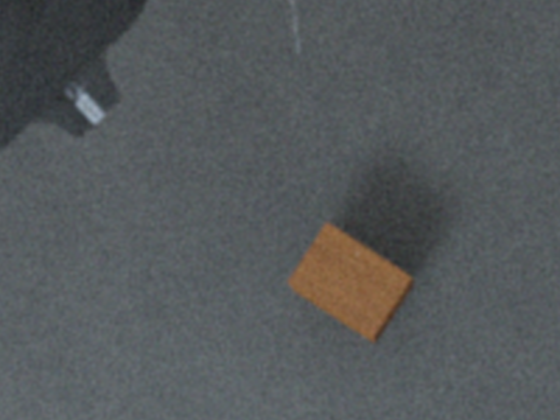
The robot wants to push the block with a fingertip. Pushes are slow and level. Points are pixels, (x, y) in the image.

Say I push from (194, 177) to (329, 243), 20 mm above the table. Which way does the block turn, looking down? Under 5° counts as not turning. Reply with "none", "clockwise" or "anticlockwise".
clockwise
